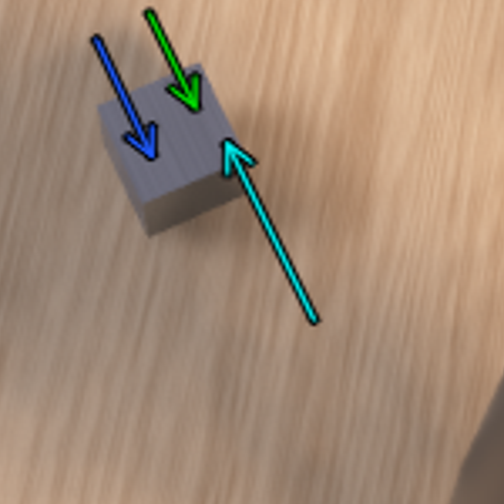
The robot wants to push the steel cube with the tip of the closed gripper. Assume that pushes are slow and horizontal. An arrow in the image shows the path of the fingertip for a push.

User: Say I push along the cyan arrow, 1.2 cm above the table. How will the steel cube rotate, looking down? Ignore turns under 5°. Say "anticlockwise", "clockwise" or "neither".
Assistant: anticlockwise
